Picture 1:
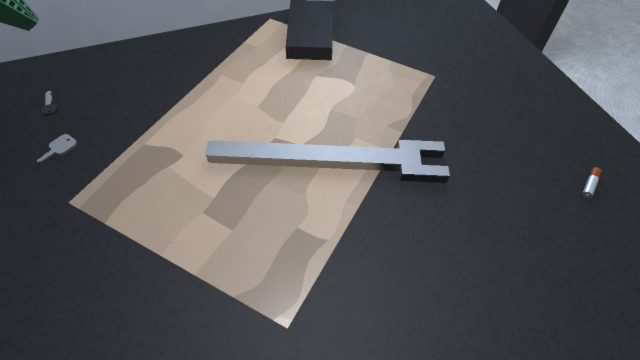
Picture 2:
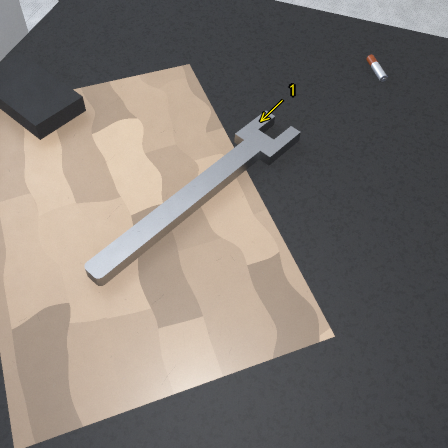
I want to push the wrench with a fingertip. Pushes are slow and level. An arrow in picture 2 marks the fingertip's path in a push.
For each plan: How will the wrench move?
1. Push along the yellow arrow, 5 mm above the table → It slides along with almost no turn.
